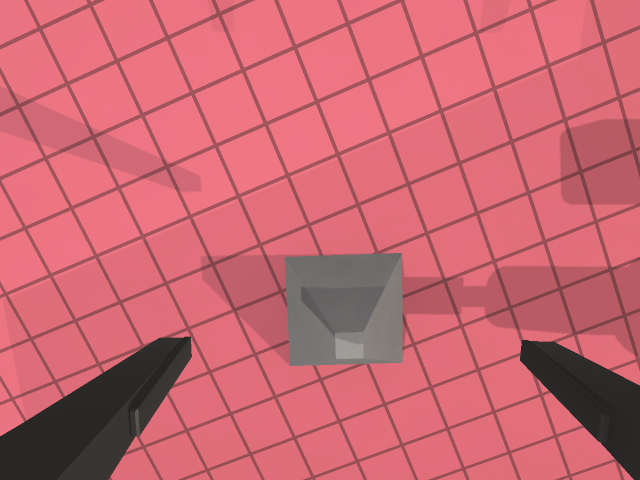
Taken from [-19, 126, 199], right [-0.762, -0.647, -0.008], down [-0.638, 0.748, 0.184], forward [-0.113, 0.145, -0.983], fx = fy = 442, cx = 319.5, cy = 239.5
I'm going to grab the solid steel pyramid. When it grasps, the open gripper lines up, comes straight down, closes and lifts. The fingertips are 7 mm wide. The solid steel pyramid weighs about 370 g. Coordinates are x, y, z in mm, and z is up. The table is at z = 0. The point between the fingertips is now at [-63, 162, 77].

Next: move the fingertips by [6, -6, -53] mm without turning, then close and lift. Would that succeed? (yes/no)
no

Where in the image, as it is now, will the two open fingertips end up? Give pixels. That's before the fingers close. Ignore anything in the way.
[228, 272] and [464, 274]
